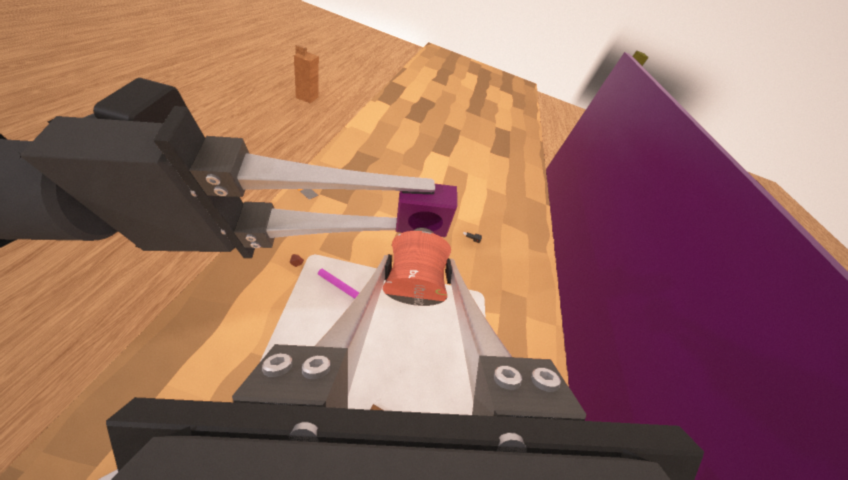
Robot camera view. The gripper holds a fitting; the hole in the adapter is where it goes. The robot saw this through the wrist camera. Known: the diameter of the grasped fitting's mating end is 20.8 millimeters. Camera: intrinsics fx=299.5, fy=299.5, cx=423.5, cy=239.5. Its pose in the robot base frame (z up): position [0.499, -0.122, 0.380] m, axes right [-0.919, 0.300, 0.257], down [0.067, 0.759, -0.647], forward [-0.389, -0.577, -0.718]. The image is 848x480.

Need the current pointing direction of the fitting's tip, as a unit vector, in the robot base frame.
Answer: [-0.38, -0.91, 0.17]
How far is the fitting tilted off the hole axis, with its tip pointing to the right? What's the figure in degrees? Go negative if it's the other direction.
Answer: 5
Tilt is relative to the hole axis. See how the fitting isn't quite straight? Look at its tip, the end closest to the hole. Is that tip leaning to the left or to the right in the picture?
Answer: Right
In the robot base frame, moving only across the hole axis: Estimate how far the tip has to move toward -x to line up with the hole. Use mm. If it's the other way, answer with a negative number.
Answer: 1
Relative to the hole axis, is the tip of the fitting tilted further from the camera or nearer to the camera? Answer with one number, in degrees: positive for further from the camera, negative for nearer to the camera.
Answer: 1
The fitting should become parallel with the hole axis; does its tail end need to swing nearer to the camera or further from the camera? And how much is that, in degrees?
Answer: further, 1°
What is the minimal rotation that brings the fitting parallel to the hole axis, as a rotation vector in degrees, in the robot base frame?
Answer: [0, 1, 5]
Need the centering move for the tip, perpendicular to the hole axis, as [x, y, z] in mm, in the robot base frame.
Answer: [-0.6, 0.4, 0.9]
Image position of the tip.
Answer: (423,234)
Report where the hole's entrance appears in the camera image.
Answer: (425,222)
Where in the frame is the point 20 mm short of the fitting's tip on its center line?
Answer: (419,264)
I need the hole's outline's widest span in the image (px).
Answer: 35 px
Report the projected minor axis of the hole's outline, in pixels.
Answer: 21 px
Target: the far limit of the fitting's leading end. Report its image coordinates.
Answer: (423,240)
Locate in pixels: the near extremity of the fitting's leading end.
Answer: (423,228)
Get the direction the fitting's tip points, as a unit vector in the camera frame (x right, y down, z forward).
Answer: [0.12, -0.82, 0.55]
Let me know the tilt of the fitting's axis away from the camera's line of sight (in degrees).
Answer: 55°
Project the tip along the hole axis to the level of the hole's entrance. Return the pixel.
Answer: (423,222)
